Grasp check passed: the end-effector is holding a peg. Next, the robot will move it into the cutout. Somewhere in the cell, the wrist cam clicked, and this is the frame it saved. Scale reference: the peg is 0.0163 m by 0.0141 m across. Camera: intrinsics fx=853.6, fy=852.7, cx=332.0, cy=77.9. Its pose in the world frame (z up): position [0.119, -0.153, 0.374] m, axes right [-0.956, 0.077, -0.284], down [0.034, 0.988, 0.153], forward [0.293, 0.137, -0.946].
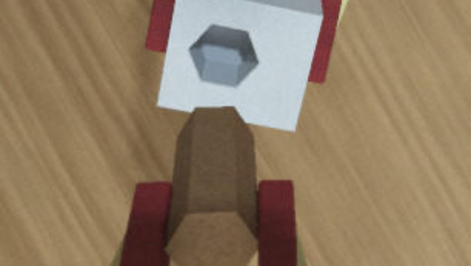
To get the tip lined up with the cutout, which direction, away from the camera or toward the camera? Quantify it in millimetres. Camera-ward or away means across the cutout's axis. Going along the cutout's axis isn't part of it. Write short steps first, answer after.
Tip at (215, 136), cutout at (224, 56)
Gap along the axis ≈ 29.5 mm
Pushed straight in, it lands at (224, 80)
Its miss has a component of 23.2 px away from the camera
Scale that way ≈ 3.78 px/mm
Offset = 23.2 / 3.78 = 6.1 mm
Answer: Toward, 6.1 mm
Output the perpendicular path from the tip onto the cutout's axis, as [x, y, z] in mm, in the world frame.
[-1.1, -6.0, 1.4]
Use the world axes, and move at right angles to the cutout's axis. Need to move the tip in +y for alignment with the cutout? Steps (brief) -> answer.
Move right ≈ -1.0 mm, along [-0.89, 0.25, -0.37]
Move away from the camera ≈ -6.2 mm, along [0.33, 0.93, -0.17]
y: -1.0 × 0.25 + -6.2 × 0.93 = -6.0 mm
Answer: No
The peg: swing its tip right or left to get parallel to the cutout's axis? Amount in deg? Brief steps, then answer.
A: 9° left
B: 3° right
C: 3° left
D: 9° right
Tip at (215, 136)
30 mm back along its center line: (213, 215)
If it were straight, that would be at (203, 213)
The difference has a component of 10.2 px right
At about 5.57 px/mm, that's 10.2 / 5.57 = 1.8 mm
Its back end leans asin(1.8 / 30) = 3° that way, so its tip points left
Answer: B
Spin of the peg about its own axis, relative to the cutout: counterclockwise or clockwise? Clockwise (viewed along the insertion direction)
Counterclockwise
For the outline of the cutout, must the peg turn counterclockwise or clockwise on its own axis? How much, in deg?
Clockwise, 12°
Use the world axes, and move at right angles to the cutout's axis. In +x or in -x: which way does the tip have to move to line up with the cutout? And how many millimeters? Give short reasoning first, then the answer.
Move right ≈ -1.0 mm, along [-0.89, 0.25, -0.37]
Move away from the camera ≈ -6.2 mm, along [0.33, 0.93, -0.17]
x: -1.0 × -0.89 + -6.2 × 0.33 = -1.2 mm
Answer: -x, 1.2 mm
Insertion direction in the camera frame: [-0.05, -0.40, 0.91]
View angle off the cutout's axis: 23°
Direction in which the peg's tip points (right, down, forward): [-0.11, -0.41, 0.90]
